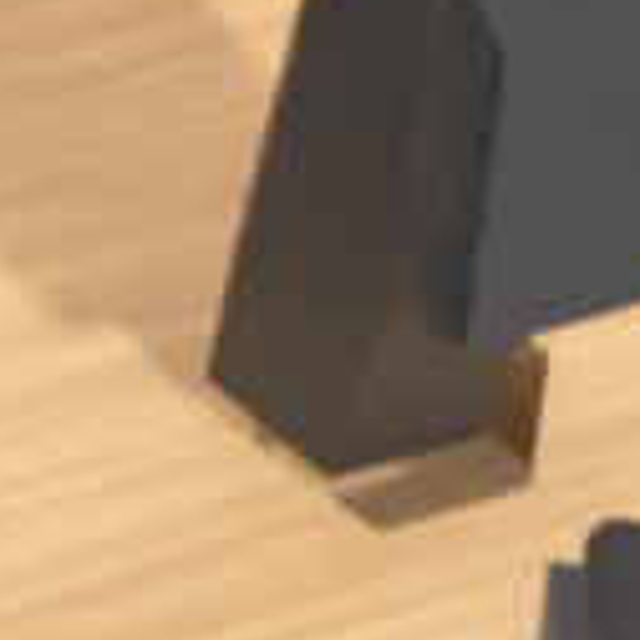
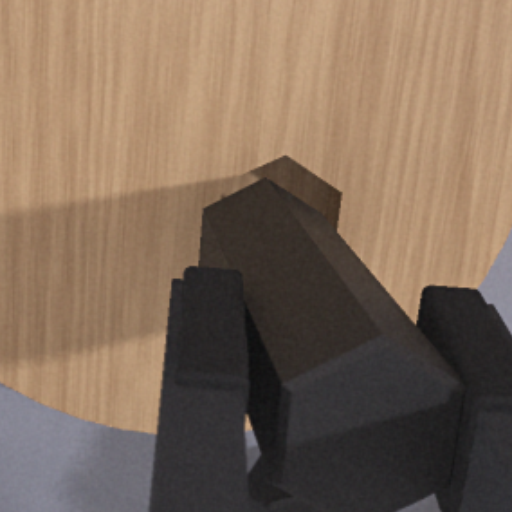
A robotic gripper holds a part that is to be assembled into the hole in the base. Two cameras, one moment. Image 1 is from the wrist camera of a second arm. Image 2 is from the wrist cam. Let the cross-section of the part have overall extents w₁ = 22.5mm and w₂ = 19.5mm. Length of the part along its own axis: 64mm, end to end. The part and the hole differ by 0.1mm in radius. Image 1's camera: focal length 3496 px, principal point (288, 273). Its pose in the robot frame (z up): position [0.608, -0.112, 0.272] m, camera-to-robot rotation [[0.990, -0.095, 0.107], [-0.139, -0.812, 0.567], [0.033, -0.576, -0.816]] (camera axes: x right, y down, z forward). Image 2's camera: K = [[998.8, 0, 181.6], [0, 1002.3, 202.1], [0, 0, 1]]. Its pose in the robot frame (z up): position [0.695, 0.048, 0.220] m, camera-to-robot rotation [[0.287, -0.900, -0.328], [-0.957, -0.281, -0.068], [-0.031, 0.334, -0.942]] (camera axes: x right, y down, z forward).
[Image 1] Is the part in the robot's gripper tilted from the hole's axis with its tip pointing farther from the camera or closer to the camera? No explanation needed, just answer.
farther
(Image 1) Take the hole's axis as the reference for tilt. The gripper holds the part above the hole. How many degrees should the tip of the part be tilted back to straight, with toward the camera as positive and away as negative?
+5°
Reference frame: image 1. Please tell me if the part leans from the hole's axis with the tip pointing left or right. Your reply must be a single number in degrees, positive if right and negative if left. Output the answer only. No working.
-7
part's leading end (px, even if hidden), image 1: (352, 346)
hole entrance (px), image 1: (403, 398)
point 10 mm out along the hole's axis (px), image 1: (412, 318)
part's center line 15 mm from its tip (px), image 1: (388, 241)
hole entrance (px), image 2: (278, 220)
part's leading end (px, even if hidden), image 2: (258, 242)
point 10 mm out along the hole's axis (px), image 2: (282, 243)
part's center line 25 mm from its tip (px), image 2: (290, 298)
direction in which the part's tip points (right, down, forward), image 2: [-0.11, -0.27, 0.96]
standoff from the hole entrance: 3.5 mm
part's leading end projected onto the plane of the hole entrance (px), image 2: (257, 234)
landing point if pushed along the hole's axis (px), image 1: (350, 373)
